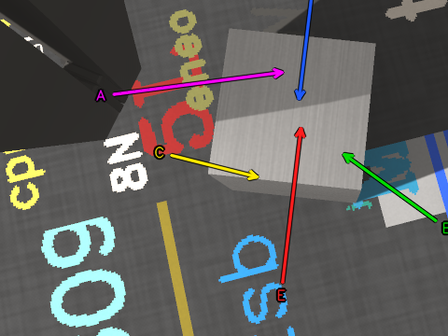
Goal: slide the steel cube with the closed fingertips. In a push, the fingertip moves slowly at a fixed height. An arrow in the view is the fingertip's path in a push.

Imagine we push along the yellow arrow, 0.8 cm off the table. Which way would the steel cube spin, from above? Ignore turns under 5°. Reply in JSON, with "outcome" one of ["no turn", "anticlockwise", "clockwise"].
{"outcome": "anticlockwise"}

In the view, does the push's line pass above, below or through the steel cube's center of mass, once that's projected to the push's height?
Below it

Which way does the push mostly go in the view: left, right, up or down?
right
